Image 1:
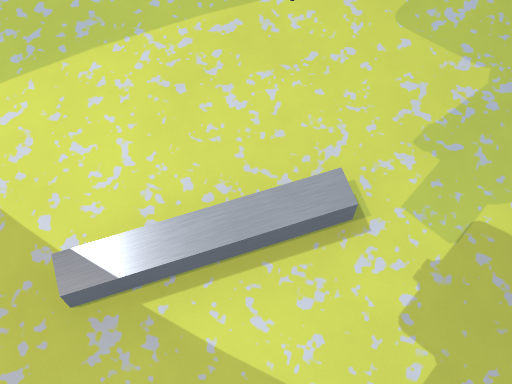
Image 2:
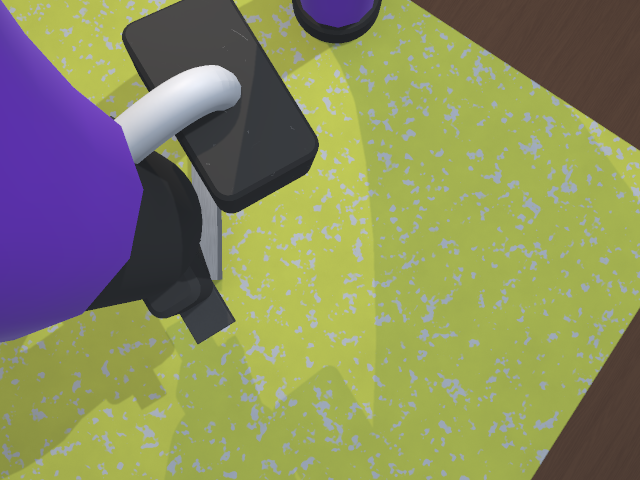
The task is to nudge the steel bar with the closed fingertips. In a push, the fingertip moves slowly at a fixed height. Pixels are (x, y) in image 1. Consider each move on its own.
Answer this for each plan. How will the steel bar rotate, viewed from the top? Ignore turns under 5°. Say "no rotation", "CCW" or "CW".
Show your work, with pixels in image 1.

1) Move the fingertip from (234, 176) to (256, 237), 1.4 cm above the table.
Center of mass: (209, 235)
Looking along the push, its line passes 2.3 cm left of the center of mass.
Pushing on the left turns it clockwise.
Answer: CW

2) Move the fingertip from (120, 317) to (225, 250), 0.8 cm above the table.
Center of mass: (209, 235)
Looking along the push, its line passes 1.1 cm right of the center of mass.
The fingertip meets that side 74° from head-on, so it slides along it, and the force ends up near the center of mass.
Answer: no rotation

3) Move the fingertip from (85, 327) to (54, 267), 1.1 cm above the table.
Center of mass: (209, 235)
Looking along the push, its line passes 7.8 cm left of the center of mass.
Pushing on the left turns it clockwise.
Answer: CW
